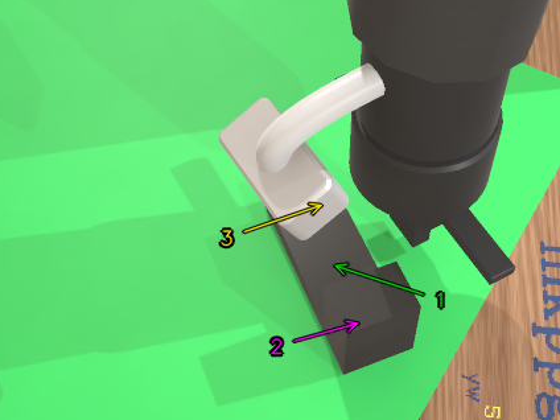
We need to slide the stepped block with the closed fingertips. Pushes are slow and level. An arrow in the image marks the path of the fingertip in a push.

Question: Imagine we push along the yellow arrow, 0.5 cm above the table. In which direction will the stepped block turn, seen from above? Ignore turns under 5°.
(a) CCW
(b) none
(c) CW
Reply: c
